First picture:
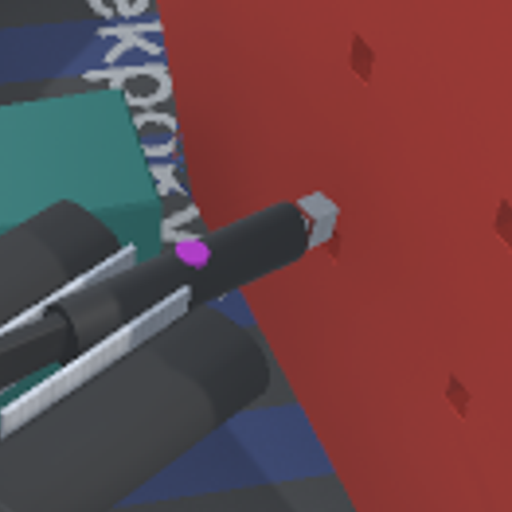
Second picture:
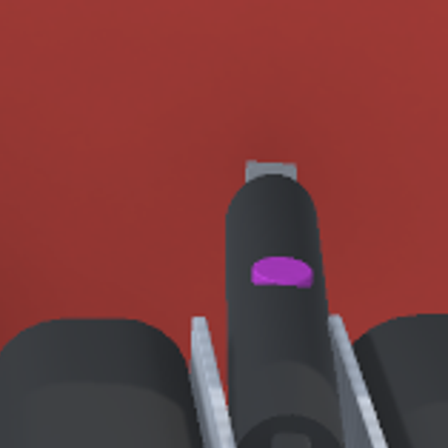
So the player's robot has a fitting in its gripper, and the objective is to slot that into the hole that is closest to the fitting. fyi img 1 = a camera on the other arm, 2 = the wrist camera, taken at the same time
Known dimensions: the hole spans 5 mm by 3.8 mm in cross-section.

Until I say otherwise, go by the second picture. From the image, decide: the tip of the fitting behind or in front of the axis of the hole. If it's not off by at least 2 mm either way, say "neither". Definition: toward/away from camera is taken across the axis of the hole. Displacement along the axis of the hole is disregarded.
in front

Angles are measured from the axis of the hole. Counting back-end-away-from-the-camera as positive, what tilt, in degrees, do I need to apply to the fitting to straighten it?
11 degrees

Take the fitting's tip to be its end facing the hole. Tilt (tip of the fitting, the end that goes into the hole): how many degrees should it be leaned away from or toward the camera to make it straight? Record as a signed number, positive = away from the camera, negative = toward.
-11°

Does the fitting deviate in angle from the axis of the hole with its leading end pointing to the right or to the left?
left

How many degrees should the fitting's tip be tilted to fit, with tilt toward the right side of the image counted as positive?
7°
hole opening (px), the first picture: (330, 240)
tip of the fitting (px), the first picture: (325, 214)
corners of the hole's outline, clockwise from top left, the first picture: (323, 216), (340, 237), (336, 263), (319, 243)
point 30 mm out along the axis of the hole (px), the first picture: (117, 334)
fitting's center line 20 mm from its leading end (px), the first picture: (198, 272)
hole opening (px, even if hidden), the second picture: (258, 244)
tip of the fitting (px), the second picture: (268, 190)
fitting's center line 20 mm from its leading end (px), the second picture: (277, 315)
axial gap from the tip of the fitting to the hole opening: 2 mm
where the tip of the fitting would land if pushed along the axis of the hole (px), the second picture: (271, 178)
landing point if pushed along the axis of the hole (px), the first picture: (337, 209)
